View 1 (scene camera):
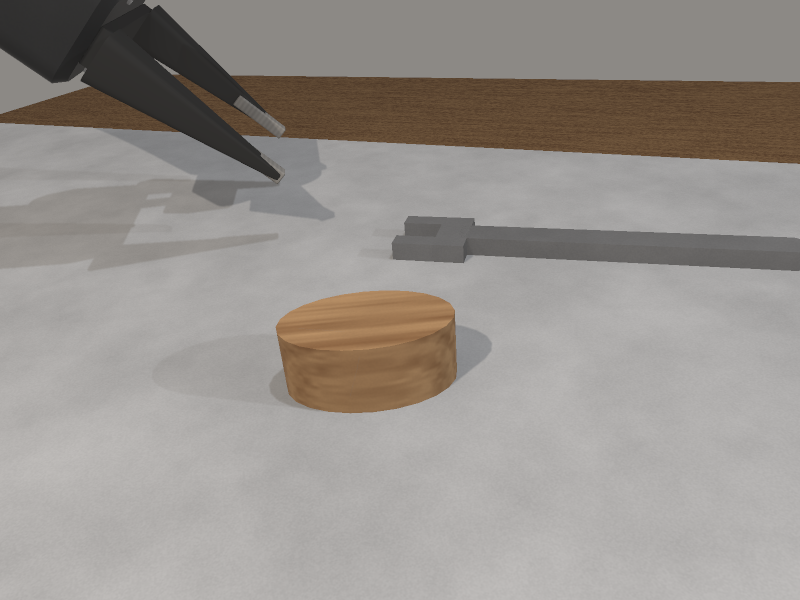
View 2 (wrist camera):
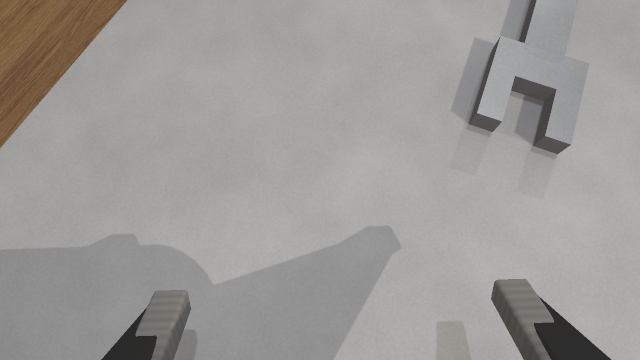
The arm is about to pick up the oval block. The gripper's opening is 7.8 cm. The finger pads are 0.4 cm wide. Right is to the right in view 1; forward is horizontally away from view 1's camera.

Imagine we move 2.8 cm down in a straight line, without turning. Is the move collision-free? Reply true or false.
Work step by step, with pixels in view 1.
Path of the gripper's tip: (281, 152) to (289, 197)
Height above the table: 3.5 cm to 0.8 cm
Nothing is in the way.
Answer: true
